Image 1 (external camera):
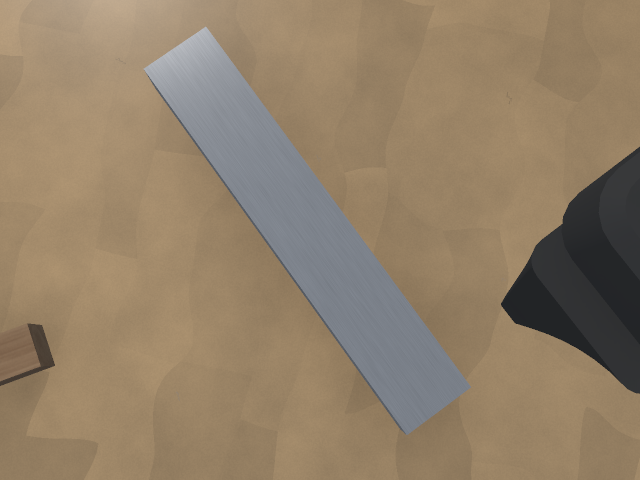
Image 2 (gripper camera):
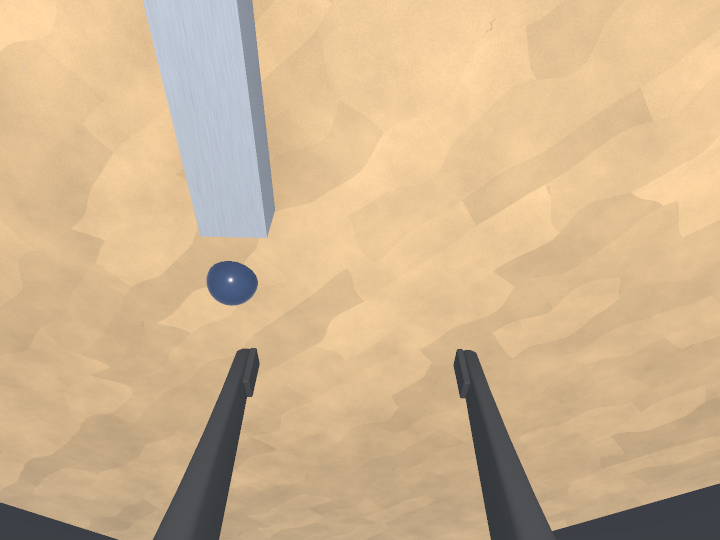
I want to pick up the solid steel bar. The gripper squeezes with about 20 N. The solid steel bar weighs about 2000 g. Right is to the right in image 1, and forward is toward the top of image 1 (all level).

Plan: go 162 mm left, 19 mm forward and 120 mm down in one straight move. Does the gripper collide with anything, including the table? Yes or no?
Yes
